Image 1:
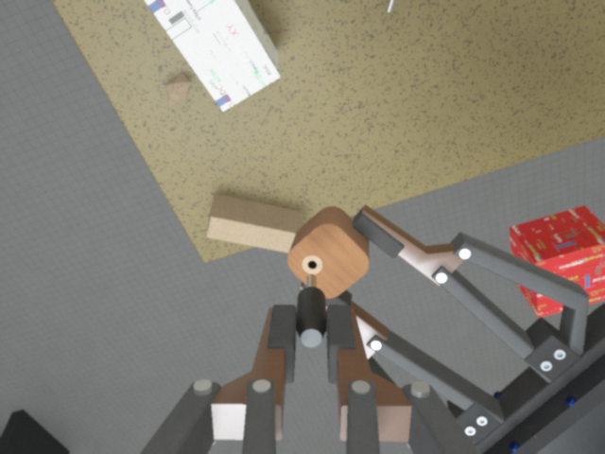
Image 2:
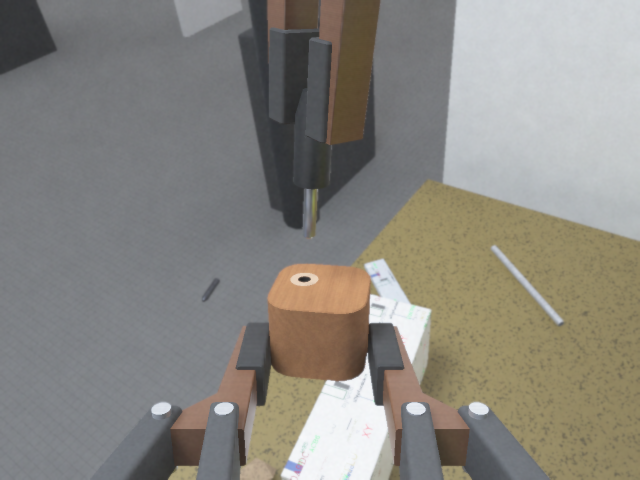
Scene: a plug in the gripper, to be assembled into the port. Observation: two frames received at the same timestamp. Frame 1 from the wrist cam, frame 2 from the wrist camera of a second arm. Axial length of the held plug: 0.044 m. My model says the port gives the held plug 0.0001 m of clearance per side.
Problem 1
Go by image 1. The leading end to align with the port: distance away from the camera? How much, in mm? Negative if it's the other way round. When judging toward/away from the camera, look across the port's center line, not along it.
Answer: +1
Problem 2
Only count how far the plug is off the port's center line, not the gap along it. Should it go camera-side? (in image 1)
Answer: No.
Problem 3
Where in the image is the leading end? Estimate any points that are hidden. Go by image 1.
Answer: (311, 277)
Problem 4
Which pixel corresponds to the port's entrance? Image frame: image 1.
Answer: (312, 264)
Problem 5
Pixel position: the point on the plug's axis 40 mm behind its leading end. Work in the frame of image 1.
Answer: (311, 331)
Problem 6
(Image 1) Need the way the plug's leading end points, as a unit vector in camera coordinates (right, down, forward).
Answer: [0.02, -0.35, 0.94]
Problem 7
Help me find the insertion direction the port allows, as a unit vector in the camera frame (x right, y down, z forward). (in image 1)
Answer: [0.12, -0.35, 0.93]
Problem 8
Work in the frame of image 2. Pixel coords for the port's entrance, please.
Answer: (304, 279)
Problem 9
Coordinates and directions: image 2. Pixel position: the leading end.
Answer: (308, 236)
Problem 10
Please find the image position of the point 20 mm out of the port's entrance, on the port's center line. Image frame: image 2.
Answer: (302, 221)
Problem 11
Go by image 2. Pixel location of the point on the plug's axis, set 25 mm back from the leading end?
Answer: (312, 159)
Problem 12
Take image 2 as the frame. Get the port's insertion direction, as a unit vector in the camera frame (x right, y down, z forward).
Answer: [0.01, 0.92, 0.40]
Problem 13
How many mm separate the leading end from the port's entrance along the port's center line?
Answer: 15 mm
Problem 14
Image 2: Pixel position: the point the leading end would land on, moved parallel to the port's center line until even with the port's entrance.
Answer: (309, 279)
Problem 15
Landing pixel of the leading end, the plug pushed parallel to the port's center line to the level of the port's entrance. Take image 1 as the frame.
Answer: (315, 262)
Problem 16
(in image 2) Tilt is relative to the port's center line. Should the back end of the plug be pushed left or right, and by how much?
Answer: Left, 3°
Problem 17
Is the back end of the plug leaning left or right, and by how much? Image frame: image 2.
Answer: Right, 3°
